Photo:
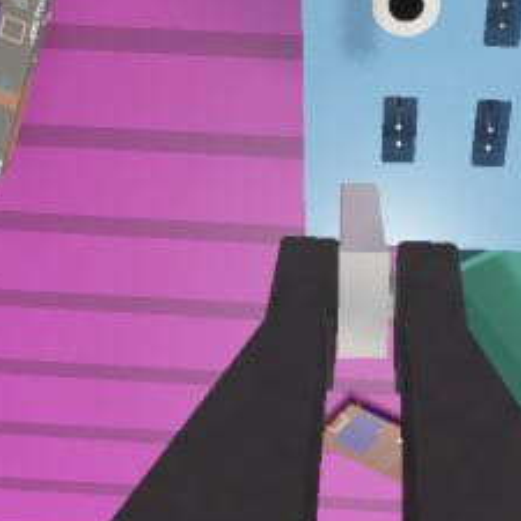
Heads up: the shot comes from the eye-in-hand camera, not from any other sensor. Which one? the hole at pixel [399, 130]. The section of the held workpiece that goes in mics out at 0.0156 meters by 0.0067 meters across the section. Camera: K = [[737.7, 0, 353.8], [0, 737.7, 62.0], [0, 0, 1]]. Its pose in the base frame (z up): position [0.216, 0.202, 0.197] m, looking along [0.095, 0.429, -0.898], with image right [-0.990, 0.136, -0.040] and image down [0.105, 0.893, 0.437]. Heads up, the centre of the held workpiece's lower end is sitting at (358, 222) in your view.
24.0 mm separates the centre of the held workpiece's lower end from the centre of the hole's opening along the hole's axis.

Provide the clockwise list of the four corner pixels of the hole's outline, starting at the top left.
(383, 96), (418, 97), (414, 163), (381, 162)
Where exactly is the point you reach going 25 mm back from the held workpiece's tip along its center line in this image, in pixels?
(363, 301)
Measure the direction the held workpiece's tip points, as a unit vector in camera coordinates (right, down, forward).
[-0.03, -0.25, 0.97]
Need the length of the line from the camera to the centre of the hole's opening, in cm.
15.2 cm
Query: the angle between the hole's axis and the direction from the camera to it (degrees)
31.2°
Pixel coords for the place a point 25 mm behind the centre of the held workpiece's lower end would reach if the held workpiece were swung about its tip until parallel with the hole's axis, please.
(352, 329)
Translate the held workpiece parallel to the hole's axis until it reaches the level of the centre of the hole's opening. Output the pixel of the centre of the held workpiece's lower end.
(362, 150)
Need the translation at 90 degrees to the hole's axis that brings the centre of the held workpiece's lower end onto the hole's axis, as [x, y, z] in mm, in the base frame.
[-8.2, -3.8, 0.0]
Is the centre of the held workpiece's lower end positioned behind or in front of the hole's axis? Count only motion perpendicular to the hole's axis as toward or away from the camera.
behind
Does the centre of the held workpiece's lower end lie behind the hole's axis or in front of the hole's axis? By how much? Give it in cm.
behind, 0.49 cm
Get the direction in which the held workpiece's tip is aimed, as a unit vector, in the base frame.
[0.09, 0.19, -0.98]
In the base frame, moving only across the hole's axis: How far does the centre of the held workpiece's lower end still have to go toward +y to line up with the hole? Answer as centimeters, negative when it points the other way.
-0.38
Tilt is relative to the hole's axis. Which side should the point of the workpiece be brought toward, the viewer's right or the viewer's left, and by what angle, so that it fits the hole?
The viewer's right, 3.7°
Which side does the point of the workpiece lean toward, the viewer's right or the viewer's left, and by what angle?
The viewer's left, 3.7°
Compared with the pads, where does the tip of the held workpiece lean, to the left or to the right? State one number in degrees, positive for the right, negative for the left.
-3.5
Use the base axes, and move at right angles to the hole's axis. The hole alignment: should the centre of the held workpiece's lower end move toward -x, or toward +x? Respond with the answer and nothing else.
-x
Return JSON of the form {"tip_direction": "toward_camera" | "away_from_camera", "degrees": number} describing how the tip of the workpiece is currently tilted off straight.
{"tip_direction": "away_from_camera", "degrees": 11.7}
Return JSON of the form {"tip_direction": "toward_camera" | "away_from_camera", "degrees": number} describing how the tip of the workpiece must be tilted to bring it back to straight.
{"tip_direction": "toward_camera", "degrees": 11.7}
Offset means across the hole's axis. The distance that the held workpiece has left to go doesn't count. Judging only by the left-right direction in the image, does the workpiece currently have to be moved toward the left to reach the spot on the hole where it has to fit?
No
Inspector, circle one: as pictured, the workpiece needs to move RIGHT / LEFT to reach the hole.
Right
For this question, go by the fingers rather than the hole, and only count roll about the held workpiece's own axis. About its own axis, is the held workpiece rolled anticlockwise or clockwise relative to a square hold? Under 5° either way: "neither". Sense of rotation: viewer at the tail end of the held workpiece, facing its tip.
neither
